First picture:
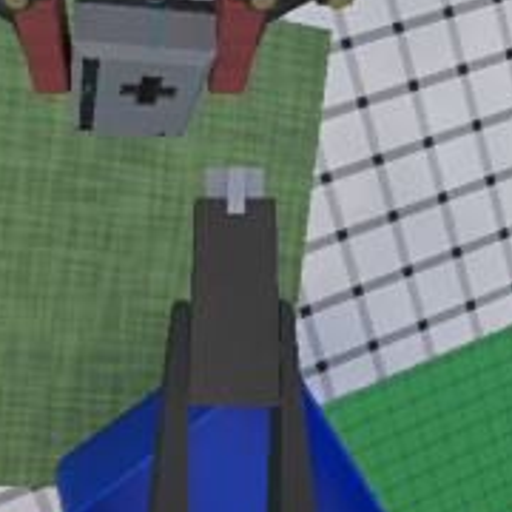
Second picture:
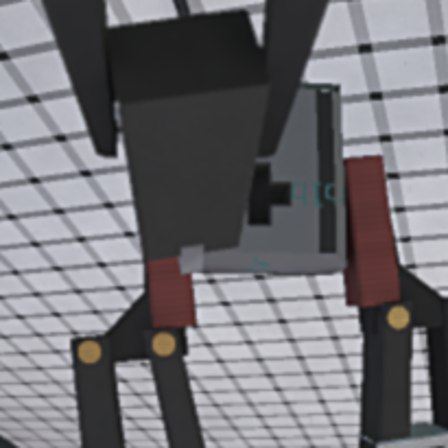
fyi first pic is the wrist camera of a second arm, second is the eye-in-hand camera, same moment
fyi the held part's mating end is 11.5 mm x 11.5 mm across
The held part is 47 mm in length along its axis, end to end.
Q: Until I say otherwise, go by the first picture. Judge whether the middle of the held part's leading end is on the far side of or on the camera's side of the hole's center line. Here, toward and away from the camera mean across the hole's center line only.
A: Camera's side

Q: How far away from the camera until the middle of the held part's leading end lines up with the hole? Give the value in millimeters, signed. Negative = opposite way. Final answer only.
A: 11.2

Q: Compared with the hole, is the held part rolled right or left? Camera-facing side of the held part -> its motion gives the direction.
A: Left

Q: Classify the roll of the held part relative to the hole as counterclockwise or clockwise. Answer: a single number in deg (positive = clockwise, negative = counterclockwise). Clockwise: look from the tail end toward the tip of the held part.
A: -10.2

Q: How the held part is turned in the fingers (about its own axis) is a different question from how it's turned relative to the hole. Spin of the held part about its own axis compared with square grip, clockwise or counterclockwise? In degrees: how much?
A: 10.2° counterclockwise

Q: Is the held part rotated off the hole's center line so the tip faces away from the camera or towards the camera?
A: Towards

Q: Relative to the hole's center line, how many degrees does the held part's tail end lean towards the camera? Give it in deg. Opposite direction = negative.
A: -20.5

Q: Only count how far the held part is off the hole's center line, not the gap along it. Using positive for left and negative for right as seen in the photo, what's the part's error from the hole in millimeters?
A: -18.4 mm

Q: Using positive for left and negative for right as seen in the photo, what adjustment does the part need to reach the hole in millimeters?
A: +18.4 mm

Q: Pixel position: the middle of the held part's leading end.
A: [233, 168]

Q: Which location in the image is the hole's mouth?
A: [148, 91]

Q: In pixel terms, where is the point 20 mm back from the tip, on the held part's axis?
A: [232, 265]

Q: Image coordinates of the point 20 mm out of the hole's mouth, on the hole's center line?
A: [147, 169]

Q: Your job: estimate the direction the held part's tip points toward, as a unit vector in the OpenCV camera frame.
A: [0.01, -1.00, -0.04]

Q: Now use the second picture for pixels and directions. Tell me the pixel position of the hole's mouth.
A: [259, 193]

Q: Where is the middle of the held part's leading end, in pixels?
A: [185, 244]

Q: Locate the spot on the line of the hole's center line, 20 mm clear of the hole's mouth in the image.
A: [273, 169]

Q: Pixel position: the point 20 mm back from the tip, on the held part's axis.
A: [185, 177]

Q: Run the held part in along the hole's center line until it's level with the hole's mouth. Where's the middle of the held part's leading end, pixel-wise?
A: [180, 264]

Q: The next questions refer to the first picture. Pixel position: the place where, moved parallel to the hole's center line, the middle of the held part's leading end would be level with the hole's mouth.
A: [229, 61]
